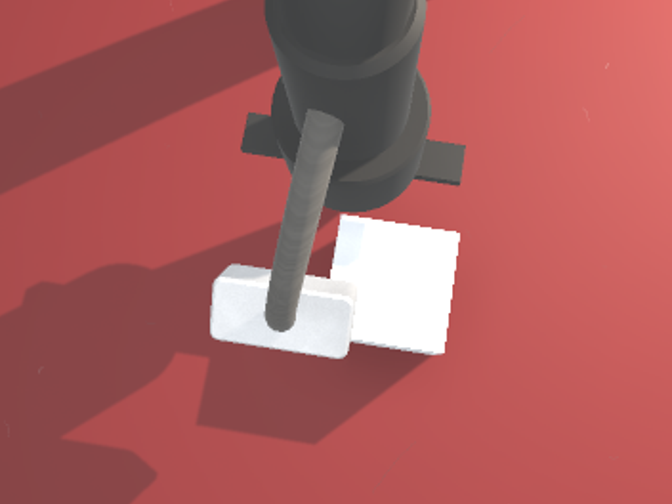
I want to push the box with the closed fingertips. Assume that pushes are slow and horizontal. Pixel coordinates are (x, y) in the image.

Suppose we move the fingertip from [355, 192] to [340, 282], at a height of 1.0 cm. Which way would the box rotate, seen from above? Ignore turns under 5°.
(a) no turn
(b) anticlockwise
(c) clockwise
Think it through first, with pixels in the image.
In the image, it goes mostly down.
The center of mass is at [389, 288].
The push's line passes left of the center of mass.
Pushing down, left of the center of mass, turns it counterclockwise.
Answer: b
